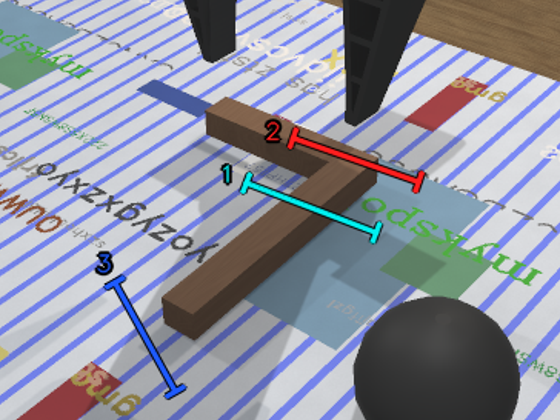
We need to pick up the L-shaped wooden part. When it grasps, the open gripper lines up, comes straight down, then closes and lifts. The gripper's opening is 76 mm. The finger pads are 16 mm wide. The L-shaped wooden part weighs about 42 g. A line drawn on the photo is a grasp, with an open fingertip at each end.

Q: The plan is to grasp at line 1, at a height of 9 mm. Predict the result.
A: It's held firmly, and lifts cleanly.
